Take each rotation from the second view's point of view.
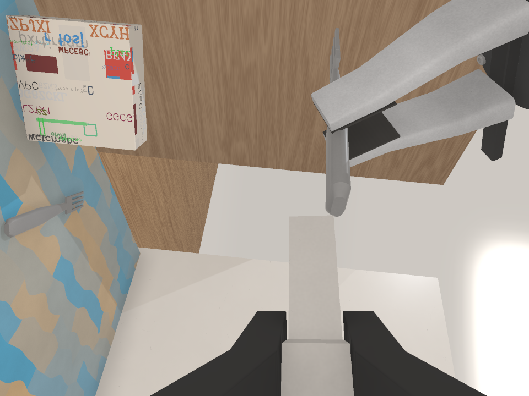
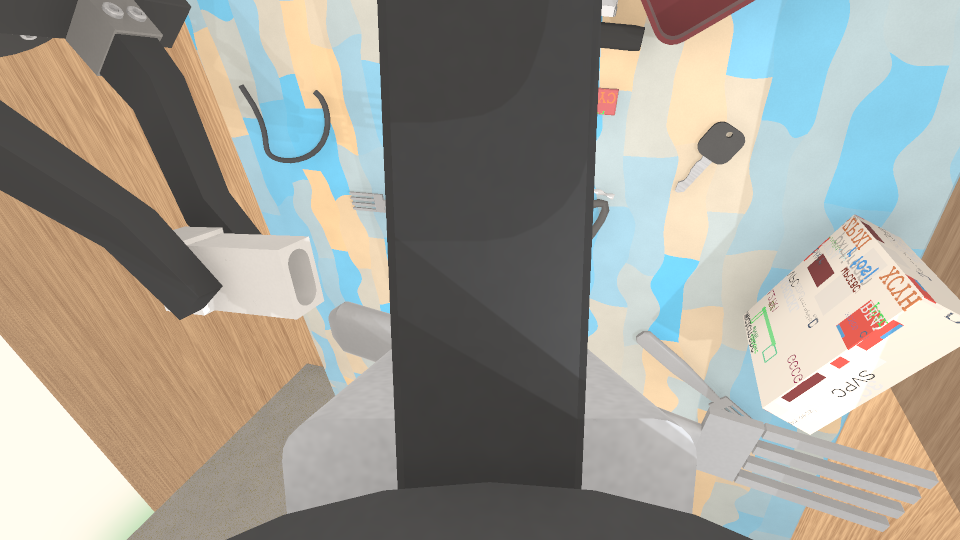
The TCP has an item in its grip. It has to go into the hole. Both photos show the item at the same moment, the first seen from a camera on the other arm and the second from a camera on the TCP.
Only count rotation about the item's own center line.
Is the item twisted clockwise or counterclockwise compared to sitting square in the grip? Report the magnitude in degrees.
Counterclockwise, 22 degrees
